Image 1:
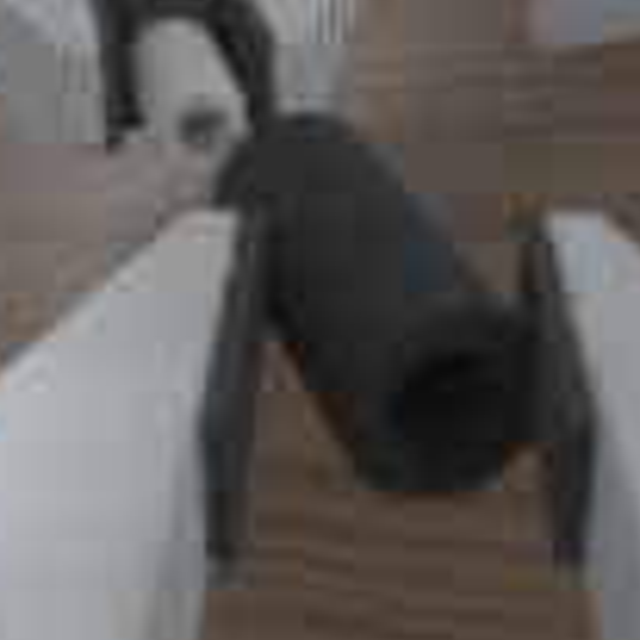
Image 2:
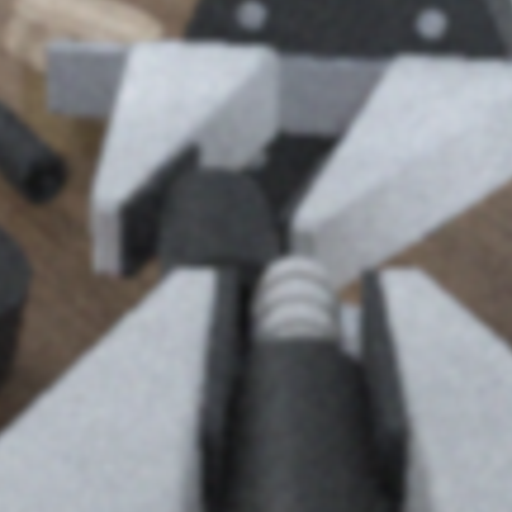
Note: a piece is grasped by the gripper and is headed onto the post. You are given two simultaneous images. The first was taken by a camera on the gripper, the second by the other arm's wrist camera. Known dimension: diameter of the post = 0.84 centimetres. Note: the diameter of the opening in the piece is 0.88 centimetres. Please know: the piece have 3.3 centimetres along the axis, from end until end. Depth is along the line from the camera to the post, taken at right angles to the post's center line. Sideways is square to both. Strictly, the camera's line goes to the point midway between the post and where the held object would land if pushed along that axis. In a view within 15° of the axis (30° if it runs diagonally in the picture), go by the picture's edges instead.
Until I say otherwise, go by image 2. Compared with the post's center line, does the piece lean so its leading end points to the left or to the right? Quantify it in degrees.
Right, 5 degrees
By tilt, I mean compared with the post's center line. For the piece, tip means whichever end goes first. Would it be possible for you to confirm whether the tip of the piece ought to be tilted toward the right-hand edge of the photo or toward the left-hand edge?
It ought to be tilted toward the left-hand edge.
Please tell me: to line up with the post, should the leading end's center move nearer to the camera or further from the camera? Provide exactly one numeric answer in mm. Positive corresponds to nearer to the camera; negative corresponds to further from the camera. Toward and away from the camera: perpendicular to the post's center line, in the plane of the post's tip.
5.2
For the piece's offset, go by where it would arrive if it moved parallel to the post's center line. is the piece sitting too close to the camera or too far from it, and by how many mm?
too far from the camera, 5.2 mm
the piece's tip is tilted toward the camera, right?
yes
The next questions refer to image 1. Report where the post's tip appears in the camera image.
(201, 132)
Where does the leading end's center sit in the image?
(294, 192)
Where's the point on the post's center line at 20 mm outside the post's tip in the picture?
(241, 228)
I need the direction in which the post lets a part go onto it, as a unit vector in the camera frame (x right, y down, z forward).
[-0.27, -0.24, 0.93]
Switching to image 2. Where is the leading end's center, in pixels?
(227, 319)
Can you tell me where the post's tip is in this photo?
(296, 287)
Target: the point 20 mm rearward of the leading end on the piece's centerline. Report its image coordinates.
(218, 252)
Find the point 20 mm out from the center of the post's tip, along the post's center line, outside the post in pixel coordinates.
(294, 212)
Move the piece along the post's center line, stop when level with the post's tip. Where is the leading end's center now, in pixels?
(226, 330)
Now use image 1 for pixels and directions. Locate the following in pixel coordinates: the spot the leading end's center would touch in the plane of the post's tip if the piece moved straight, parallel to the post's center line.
(288, 181)
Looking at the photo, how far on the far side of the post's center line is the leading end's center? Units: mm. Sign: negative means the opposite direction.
7.3
